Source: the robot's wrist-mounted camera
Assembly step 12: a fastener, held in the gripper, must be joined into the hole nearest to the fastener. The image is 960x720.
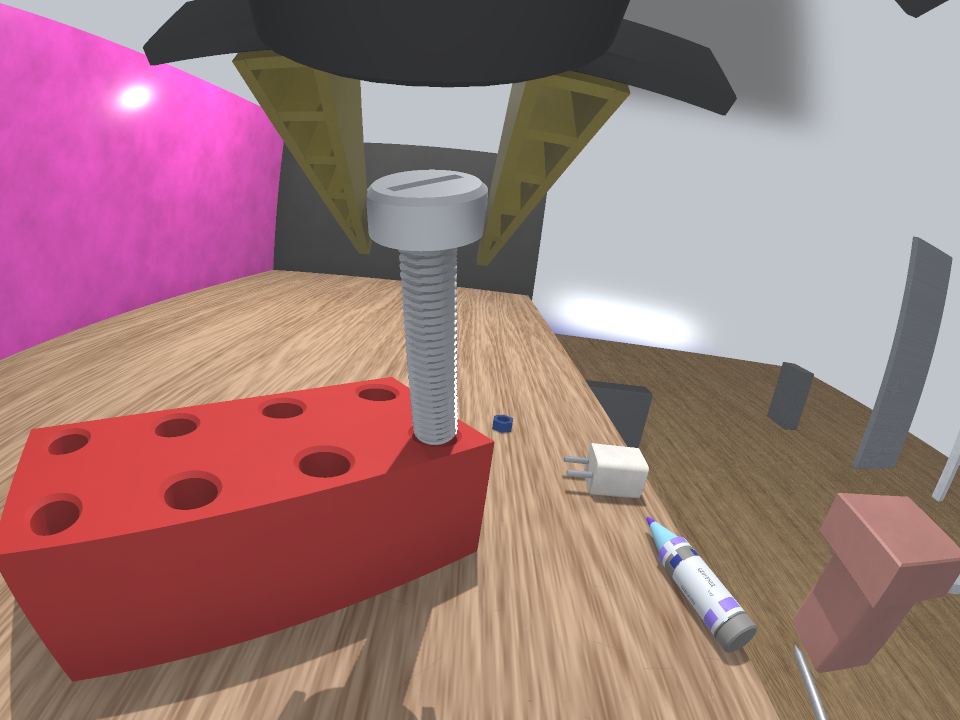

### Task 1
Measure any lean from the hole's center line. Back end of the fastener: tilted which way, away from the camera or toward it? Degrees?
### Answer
Toward the camera, 21°
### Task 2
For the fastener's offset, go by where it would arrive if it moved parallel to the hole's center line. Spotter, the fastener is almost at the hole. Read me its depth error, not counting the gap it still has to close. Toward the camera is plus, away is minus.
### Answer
+2.6 mm
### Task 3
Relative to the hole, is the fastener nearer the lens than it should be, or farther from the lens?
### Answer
Nearer
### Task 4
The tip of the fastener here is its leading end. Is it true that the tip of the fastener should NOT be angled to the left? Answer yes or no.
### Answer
no
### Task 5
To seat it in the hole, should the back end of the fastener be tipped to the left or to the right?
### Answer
right
